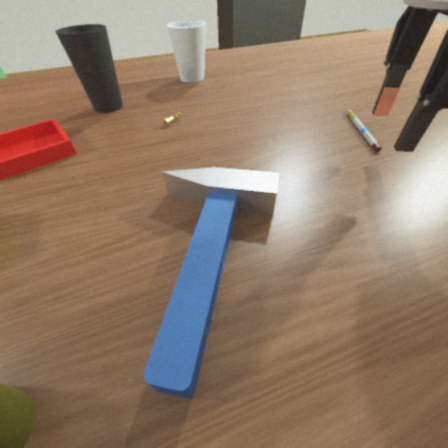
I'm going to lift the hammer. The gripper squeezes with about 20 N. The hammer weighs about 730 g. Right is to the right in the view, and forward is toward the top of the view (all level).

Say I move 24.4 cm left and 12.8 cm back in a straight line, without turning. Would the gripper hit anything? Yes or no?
No
